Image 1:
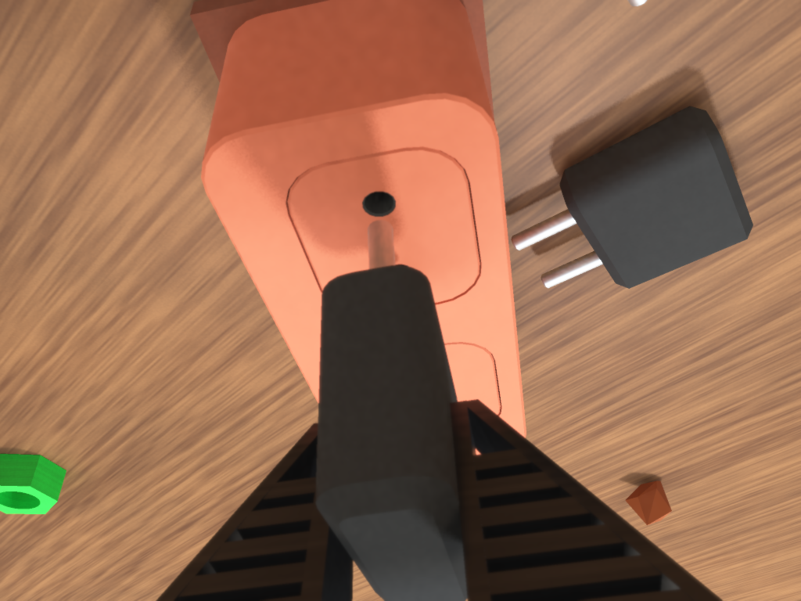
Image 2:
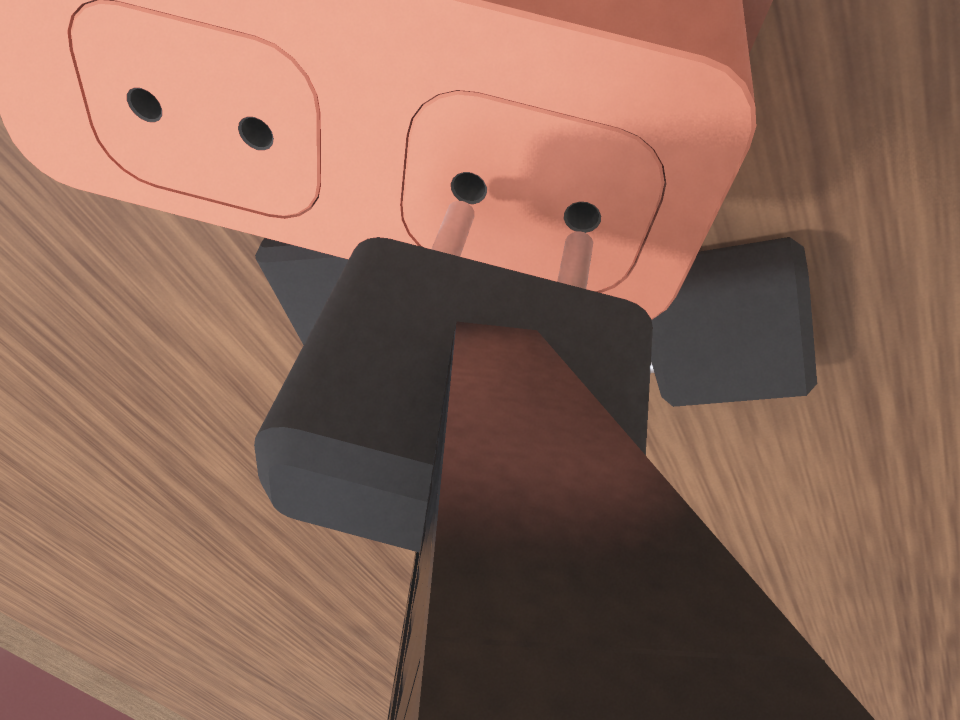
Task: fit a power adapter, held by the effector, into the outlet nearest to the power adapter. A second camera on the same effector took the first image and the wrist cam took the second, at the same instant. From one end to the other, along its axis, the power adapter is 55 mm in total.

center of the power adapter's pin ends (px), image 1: [390, 264]
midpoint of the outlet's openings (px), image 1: [389, 241]
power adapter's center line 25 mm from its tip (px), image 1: [398, 378]
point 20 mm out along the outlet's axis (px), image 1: [394, 323]
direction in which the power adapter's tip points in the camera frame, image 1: [-0.05, -0.76, 0.65]
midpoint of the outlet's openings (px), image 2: [525, 202]
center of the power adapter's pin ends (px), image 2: [520, 225]
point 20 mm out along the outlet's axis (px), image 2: [503, 281]
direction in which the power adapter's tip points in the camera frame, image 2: [0.20, -0.71, 0.67]
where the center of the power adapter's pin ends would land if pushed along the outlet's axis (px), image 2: [526, 203]
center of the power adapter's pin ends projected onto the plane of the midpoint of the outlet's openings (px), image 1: [389, 240]

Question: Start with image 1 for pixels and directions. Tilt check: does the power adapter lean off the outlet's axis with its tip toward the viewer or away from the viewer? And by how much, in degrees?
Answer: 0.1° away
